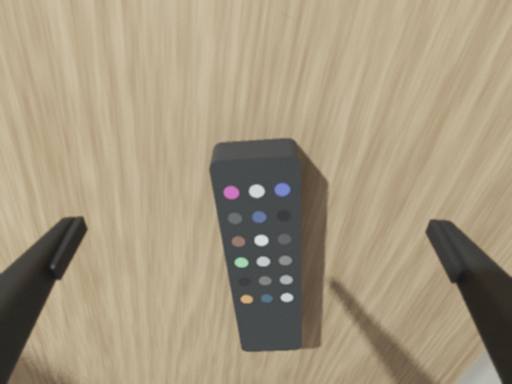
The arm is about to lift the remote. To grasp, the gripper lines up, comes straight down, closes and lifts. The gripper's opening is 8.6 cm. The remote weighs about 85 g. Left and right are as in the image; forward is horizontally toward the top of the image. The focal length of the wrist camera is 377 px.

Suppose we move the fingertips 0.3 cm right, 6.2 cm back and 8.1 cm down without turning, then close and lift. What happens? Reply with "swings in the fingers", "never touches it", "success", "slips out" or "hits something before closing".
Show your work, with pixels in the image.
Open fingertips: [180, 208] and [344, 210]
Their height above the table: 0.6 cm
Way in: clear.
The fingers overlap it by 1.1 cm from their tips.
Width at the pads: 4.1 cm
Once gripped, the pads press on it head-on.
Weight: about 85 g
Center of mass: [264, 264], 4.1 cm horizontally from the middle of where it's gripped
The pads can hold that.
Answer: success

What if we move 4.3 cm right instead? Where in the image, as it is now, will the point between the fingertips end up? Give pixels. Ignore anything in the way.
[427, 224]

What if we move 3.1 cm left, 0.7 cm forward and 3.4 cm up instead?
[72, 322]

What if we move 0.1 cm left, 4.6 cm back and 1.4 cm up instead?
[254, 371]

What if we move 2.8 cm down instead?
[256, 163]

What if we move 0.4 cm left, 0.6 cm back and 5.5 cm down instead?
[247, 137]

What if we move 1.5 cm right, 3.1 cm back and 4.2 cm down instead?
[294, 210]

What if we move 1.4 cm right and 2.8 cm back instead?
[303, 295]
